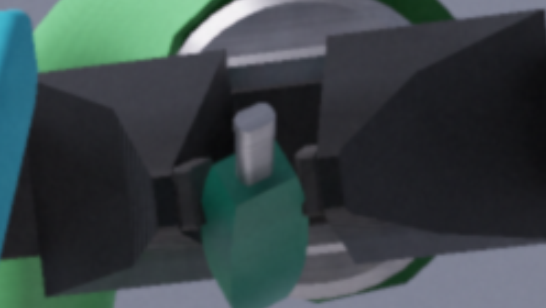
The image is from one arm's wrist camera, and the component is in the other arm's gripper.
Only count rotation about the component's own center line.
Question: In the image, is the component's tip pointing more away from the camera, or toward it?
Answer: Toward
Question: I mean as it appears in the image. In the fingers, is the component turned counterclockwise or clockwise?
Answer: Counterclockwise
